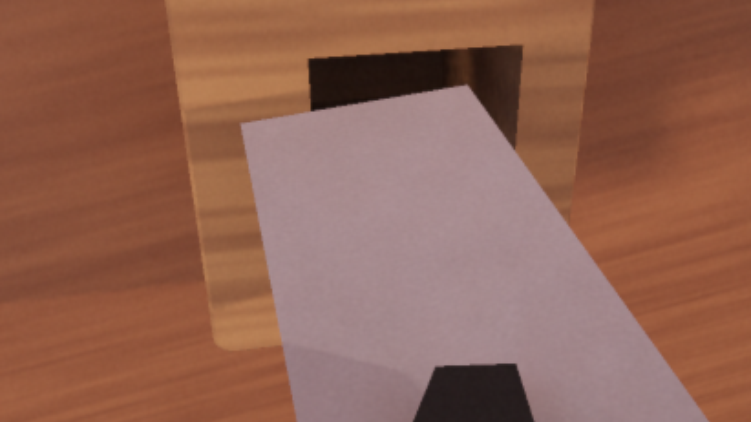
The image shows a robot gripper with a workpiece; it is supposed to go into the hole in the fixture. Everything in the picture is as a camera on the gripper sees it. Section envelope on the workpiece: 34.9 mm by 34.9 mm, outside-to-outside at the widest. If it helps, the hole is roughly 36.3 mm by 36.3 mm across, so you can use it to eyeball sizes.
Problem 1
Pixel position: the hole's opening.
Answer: (417, 148)

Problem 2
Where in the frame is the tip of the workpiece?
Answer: (370, 203)

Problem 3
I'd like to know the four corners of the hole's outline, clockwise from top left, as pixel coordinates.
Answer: (307, 58), (523, 44), (509, 225), (318, 245)

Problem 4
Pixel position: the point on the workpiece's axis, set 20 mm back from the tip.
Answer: (393, 262)

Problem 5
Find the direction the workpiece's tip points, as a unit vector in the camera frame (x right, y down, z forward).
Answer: [-0.26, -0.53, 0.81]

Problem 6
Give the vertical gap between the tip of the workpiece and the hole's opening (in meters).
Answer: 0.016

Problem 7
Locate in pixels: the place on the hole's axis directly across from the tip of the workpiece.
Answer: (438, 196)

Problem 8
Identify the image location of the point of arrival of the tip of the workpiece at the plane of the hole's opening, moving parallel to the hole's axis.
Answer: (353, 153)

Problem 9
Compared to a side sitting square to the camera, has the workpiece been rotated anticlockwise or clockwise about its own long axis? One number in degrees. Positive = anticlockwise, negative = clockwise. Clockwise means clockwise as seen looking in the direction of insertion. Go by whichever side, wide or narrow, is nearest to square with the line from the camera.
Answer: -12

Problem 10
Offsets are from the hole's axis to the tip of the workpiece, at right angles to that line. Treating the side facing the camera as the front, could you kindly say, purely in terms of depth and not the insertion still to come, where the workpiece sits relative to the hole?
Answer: In front of it

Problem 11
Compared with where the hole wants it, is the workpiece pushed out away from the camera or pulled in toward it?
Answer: Pulled in

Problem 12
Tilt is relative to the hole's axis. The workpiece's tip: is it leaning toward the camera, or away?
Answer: away

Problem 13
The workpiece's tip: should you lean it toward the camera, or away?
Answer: toward

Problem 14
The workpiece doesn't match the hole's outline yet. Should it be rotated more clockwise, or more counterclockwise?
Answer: It should be rotated more clockwise.

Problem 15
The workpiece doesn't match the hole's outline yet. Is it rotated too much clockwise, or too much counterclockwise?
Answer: It's rotated too much counterclockwise.

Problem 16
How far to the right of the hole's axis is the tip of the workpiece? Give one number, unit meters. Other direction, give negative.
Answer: -0.011

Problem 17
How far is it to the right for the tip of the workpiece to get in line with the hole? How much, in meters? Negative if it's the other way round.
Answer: +0.011

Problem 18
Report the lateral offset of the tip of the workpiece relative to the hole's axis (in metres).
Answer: 0.011
